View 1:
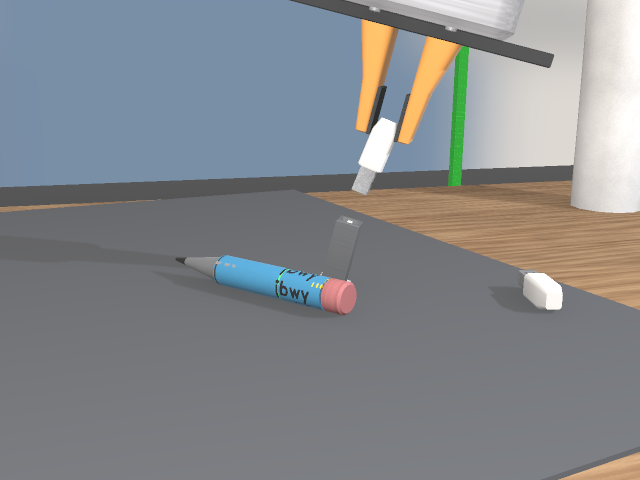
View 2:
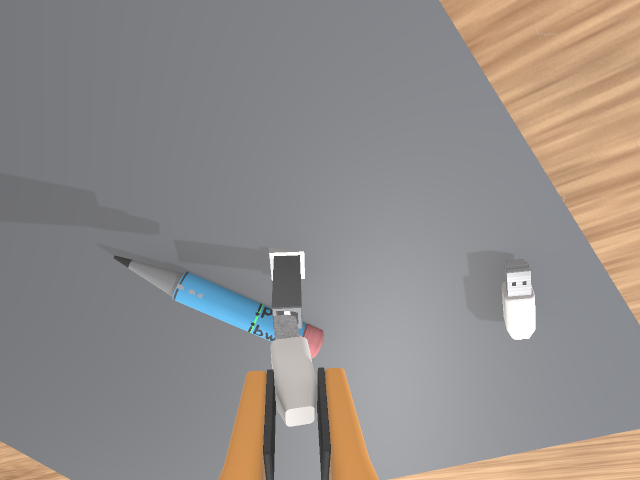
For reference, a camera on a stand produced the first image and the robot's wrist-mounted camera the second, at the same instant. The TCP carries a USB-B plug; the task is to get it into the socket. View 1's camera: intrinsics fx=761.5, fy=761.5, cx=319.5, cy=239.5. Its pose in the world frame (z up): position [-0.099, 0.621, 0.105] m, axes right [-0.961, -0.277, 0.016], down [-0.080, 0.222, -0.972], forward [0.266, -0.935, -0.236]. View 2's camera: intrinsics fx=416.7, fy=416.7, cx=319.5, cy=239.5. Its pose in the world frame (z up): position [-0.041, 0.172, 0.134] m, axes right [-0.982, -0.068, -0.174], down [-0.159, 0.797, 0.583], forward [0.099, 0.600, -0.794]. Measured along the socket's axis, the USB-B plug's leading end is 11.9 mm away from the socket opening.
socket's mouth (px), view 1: (350, 220)
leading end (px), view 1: (359, 192)
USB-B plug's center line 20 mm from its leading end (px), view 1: (376, 152)
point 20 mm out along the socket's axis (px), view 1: (361, 179)
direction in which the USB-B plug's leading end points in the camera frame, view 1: [-0.38, 0.91, 0.20]
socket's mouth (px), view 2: (287, 318)
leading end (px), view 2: (284, 323)
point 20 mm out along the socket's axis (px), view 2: (287, 363)
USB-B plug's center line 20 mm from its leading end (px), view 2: (292, 369)
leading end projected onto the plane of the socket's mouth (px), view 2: (285, 298)
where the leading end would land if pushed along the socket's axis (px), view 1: (353, 215)
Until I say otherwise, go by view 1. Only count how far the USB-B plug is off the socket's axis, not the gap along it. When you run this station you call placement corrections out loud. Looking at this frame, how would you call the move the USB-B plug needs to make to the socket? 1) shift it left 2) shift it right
1
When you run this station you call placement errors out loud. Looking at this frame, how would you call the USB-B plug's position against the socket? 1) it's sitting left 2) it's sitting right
2
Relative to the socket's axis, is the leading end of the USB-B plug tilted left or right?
left
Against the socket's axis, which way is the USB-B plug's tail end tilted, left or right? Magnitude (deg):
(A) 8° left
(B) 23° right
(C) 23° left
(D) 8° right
D
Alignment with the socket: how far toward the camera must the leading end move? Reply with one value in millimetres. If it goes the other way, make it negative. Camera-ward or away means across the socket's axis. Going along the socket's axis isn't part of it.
10.5
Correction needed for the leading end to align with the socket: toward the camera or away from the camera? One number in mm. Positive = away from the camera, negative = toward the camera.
-10.5
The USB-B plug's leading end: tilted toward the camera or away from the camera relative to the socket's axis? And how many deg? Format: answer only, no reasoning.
5° toward
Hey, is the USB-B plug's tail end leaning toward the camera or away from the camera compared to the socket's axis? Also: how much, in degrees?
5° away
